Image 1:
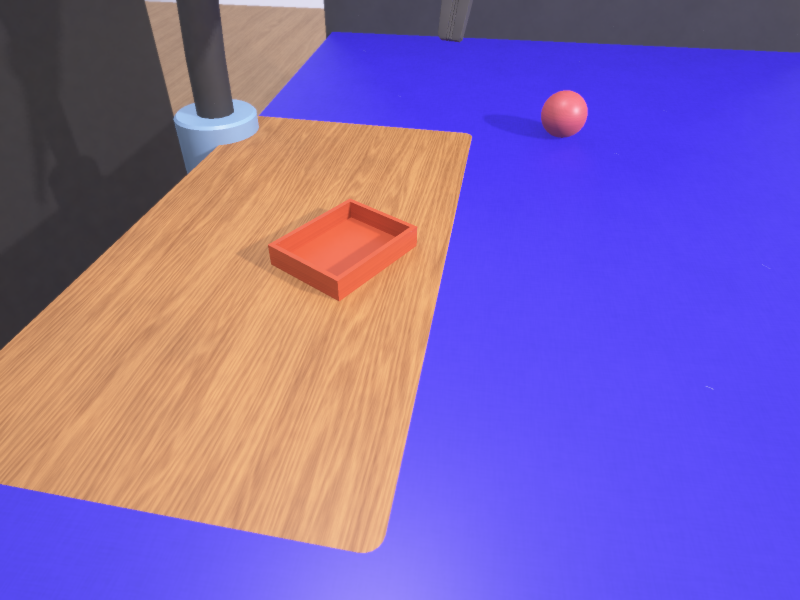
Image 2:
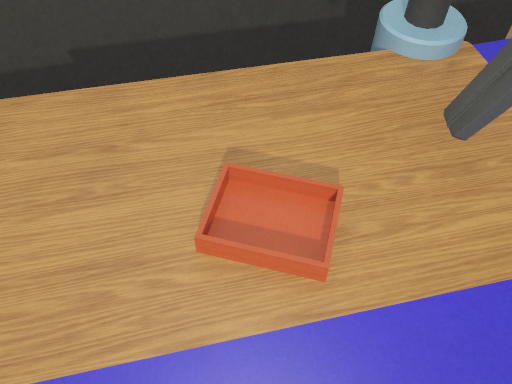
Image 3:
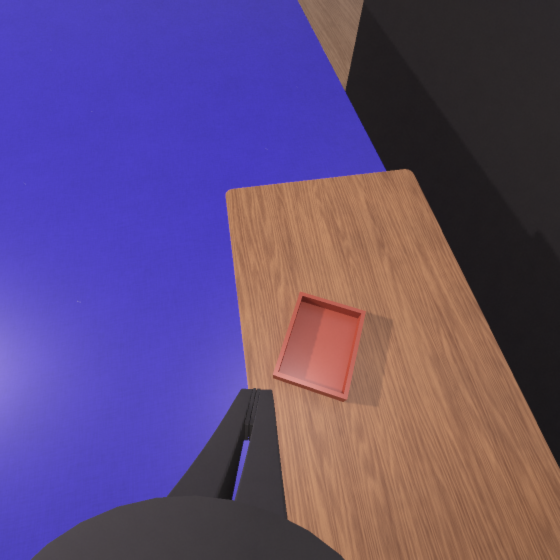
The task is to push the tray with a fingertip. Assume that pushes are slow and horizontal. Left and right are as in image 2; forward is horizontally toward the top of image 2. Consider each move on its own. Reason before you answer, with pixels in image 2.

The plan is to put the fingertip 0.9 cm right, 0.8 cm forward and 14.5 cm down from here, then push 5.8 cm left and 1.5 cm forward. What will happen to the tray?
Center of mass: (271, 220)
Path: (391, 276) to (304, 256)
Looking along the push, its line passes 2.2 cm left of the center of mass.
Pushing on the left turns it clockwise.
Answer: It slides, and turns clockwise by about 10° (seen from above).

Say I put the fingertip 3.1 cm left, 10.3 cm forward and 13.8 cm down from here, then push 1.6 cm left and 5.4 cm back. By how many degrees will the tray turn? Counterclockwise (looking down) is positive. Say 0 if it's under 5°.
Center of mass: (271, 220)
Path: (320, 165) to (303, 221)
Looking along the push, its line passes 2.3 cm left of the center of mass.
Pushing on the left turns it clockwise.
Answer: -30

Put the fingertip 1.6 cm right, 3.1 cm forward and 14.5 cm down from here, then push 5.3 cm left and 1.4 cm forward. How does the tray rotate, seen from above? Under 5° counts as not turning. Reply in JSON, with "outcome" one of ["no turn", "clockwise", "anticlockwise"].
Center of mass: (271, 220)
Path: (394, 247) to (318, 231)
Looking along the push, its line passes 0.1 cm right of the center of mass.
That leaves almost no lever to turn it.
Answer: {"outcome": "no turn"}
